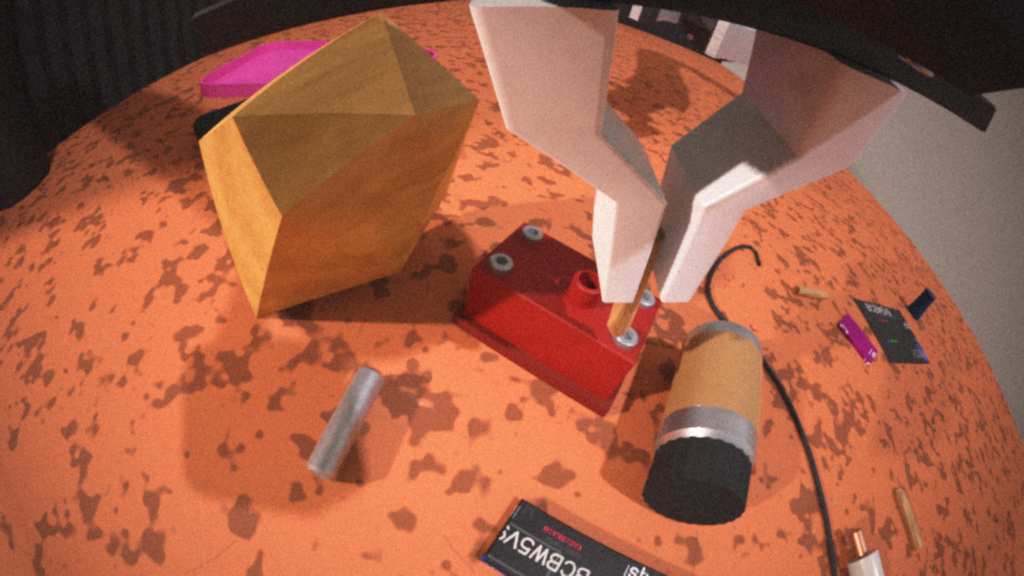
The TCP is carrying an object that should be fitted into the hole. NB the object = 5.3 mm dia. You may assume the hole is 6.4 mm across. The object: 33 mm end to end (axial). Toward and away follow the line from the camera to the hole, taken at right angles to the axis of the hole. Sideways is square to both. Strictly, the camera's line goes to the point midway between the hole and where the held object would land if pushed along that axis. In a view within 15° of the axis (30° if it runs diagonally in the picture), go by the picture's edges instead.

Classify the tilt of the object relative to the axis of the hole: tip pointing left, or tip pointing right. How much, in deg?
8.1° right
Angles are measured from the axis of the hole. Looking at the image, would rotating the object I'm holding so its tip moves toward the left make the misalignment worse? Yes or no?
No
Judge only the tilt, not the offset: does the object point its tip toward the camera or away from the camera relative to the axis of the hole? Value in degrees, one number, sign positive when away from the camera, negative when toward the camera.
+11.7
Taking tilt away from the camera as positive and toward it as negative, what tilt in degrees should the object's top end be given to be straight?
+11.7°
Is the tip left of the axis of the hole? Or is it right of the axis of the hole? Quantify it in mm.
12.0 mm right
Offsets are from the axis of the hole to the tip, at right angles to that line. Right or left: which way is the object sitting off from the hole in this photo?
right
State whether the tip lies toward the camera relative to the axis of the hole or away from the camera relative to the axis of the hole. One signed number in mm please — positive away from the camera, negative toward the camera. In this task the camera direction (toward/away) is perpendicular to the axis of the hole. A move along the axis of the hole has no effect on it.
-12.8
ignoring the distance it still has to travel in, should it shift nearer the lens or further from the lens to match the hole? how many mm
further from the lens, 12.8 mm
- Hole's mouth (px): (590, 280)
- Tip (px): (615, 332)
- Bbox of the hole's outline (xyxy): [578, 271, 601, 289]
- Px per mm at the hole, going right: 3.8
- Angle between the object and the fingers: 0.0°
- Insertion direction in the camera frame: [-0.21, 0.68, 0.70]
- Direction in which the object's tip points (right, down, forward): [0.01, 0.62, 0.79]
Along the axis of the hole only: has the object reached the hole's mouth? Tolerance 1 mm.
Yes
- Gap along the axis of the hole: 0.5 mm
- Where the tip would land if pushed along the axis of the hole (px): (614, 333)
